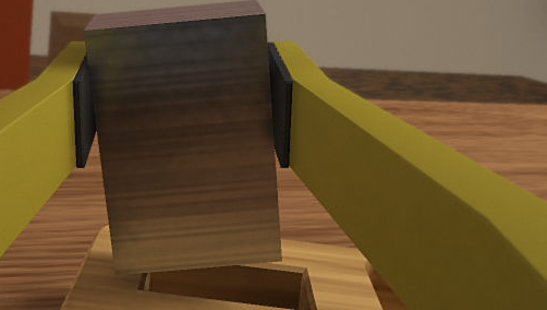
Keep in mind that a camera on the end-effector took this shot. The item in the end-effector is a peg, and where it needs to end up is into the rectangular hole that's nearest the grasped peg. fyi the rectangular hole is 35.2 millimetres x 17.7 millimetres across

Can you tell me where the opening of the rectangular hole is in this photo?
[227, 278]

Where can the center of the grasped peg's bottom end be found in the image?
[197, 247]

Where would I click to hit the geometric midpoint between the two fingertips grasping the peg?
[182, 78]

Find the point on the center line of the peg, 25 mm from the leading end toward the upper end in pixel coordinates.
[187, 138]

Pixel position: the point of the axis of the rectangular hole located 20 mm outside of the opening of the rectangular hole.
[237, 191]

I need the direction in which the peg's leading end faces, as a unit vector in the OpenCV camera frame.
[0.09, 0.97, 0.22]

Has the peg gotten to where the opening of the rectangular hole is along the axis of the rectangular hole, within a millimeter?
no

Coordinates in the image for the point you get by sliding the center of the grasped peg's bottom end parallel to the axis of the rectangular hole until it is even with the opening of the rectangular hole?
[194, 277]

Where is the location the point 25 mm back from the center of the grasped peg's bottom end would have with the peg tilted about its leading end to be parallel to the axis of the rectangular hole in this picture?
[209, 135]

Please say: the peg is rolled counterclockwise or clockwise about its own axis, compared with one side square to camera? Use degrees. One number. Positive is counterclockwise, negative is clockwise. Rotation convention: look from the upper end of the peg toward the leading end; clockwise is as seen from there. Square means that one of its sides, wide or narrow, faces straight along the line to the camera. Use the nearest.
-2

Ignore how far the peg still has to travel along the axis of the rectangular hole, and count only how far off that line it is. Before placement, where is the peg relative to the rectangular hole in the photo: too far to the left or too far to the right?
It's too far to the left.

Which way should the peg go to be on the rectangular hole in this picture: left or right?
right

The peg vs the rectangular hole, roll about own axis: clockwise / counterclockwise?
counterclockwise

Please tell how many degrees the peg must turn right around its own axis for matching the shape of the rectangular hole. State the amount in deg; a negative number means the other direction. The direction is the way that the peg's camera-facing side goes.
-4

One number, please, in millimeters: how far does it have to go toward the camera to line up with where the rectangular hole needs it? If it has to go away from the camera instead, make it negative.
-2.0 mm

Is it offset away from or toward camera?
Toward

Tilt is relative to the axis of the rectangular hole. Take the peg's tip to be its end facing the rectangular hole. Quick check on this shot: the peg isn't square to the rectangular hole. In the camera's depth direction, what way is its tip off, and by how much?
Away from the camera, 6°

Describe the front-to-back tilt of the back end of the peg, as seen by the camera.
Leaning toward the camera

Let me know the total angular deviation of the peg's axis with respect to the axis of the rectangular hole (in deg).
12
